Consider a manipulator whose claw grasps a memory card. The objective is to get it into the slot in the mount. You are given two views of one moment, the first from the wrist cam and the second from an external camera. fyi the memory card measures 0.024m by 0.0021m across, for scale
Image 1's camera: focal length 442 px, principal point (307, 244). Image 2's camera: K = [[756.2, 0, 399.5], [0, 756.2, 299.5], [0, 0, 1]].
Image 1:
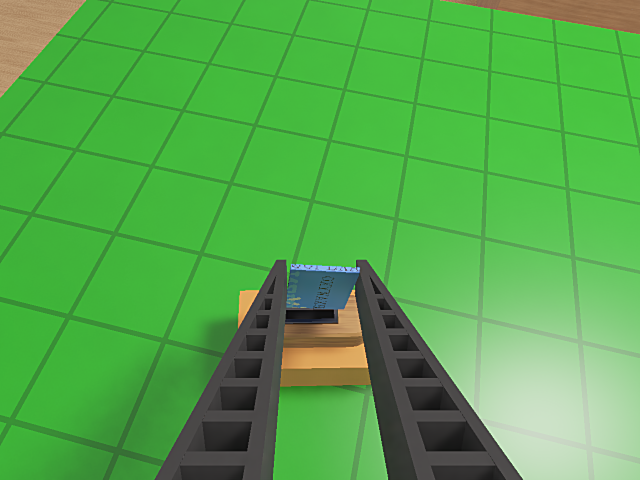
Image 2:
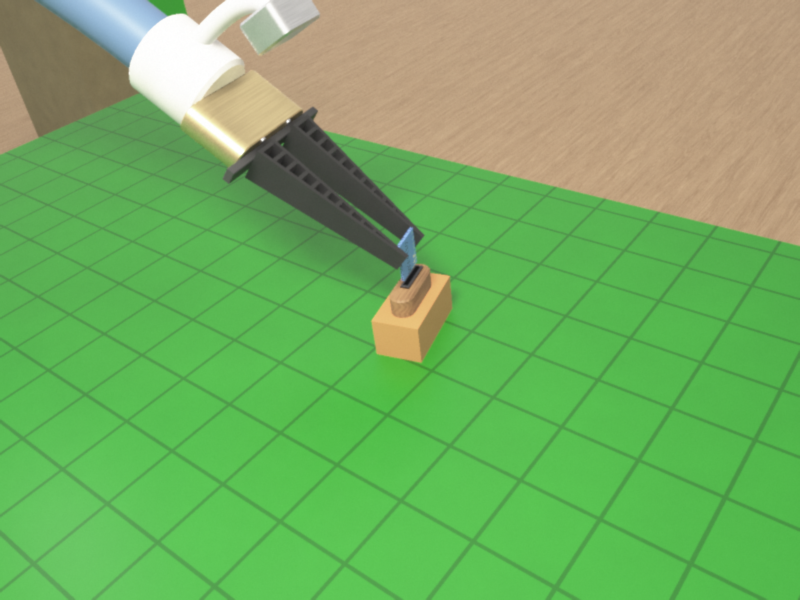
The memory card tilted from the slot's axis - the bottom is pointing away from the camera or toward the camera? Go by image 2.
Away
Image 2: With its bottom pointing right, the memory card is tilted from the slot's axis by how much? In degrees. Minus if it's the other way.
1
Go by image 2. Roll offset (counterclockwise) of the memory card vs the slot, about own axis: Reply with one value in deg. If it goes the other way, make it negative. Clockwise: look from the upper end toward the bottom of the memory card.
-2
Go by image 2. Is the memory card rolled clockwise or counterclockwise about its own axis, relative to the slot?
Clockwise
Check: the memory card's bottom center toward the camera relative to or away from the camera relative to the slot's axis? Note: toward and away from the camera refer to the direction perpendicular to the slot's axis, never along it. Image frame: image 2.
Toward
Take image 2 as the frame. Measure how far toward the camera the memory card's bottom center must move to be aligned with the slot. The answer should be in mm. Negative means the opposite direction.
-4.2
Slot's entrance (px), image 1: (303, 314)
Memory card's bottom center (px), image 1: (314, 306)
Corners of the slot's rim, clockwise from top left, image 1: (272, 310), (333, 309), (334, 318), (272, 319)
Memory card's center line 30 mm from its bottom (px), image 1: (324, 271)
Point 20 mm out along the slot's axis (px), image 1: (304, 294)
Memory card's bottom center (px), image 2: (409, 271)
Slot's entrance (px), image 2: (411, 275)
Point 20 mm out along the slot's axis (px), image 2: (409, 253)
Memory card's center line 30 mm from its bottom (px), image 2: (405, 239)
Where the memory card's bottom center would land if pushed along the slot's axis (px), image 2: (410, 278)
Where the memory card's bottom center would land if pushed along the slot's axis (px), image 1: (313, 312)
